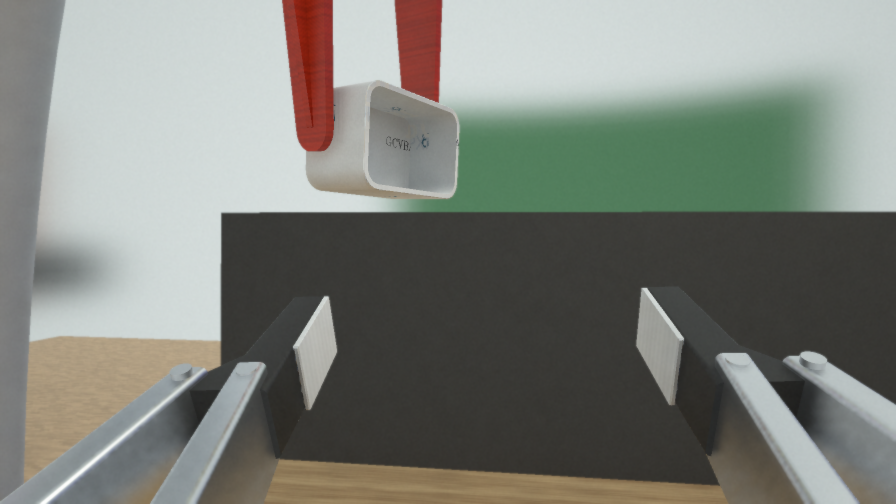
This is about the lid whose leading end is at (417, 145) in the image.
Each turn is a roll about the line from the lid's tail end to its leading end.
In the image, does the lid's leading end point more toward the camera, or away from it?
toward

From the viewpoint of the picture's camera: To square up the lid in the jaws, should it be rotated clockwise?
no
